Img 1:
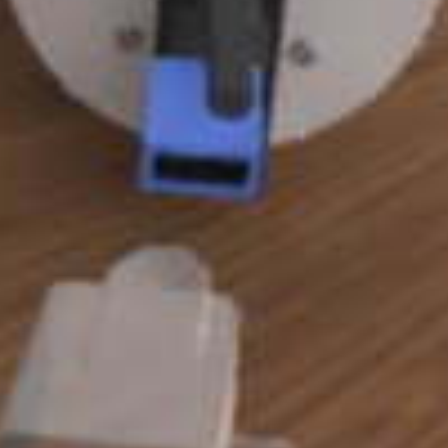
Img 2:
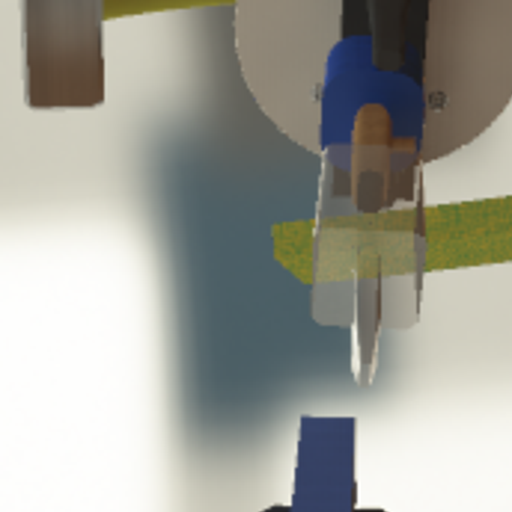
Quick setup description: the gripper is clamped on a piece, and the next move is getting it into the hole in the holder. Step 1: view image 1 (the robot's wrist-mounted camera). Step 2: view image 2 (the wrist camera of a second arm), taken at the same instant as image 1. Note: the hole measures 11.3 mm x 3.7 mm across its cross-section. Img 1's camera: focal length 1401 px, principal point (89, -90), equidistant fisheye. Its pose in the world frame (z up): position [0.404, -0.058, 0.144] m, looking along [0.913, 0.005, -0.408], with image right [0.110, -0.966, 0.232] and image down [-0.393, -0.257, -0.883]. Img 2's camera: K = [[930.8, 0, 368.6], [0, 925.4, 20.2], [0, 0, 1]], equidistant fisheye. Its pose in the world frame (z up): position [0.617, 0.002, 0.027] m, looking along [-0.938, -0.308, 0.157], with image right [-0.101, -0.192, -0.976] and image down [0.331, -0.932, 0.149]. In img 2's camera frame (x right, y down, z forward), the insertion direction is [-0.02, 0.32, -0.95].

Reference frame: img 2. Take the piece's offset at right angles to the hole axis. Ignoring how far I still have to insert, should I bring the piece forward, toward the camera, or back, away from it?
I should bring it back.
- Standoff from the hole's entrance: 1.2 cm
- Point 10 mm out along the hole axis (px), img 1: (199, 214)
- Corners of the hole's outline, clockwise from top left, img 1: (153, 152), (251, 160), (247, 188), (150, 180)
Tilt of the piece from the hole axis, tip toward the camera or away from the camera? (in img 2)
Away
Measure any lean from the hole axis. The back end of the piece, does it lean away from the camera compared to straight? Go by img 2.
No
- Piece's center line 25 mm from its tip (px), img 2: (368, 257)
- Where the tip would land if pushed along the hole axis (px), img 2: (362, 440)
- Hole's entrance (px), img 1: (200, 170)
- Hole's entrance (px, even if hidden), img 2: (329, 457)
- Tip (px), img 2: (364, 376)
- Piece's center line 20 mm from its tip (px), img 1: (140, 358)
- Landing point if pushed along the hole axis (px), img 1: (171, 197)
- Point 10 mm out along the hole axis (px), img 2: (333, 403)
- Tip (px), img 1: (167, 251)
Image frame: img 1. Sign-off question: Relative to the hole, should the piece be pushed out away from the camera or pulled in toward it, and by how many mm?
In toward the camera, 4 mm
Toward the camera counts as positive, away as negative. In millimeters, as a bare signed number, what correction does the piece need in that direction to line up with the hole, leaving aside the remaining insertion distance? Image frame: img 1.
4
